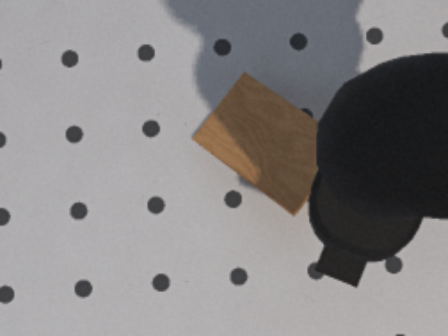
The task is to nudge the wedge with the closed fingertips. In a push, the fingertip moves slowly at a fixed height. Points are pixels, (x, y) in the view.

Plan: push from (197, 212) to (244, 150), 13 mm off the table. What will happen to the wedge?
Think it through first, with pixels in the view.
In the view, it goes mostly up.
The center of mass is at (283, 152).
The push's line passes left of the center of mass.
Pushing up, left of the center of mass, turns it clockwise.
Answer: It slides, and turns clockwise by about 20° (seen from above).
